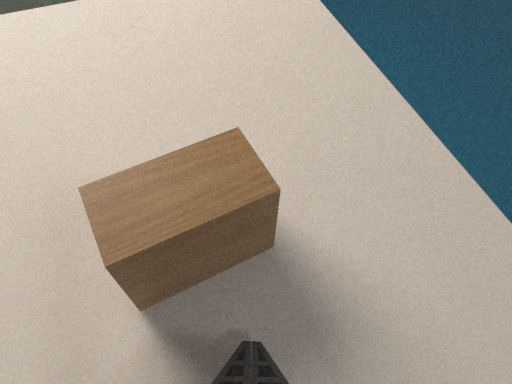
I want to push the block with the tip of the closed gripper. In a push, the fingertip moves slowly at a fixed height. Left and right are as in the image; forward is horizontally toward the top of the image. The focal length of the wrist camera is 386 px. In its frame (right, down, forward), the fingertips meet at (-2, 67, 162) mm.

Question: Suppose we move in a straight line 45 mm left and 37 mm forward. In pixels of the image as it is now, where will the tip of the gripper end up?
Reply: (156, 268)

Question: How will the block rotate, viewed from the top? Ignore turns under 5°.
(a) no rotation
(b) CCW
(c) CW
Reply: c
